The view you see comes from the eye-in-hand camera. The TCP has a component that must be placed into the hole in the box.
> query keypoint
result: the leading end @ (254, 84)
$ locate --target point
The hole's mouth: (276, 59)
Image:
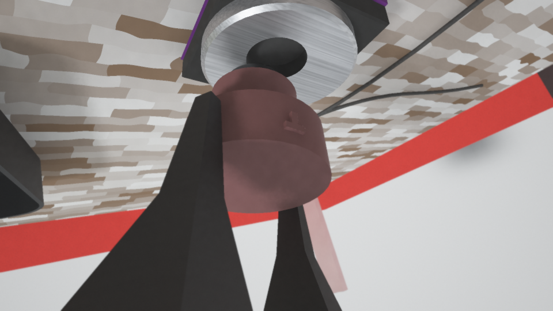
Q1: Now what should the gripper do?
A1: Swing the component's tail end 7° away from the camera, pivoting on its leading end. Shift the component 10.8 mm right and 6.3 mm toward the camera. Then guide it straight in.
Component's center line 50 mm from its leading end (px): (254, 182)
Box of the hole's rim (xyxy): [246, 37, 307, 79]
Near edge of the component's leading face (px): (252, 63)
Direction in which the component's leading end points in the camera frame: [-0.04, -0.85, 0.53]
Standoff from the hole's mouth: 8.2 mm
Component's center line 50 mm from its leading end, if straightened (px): (259, 188)
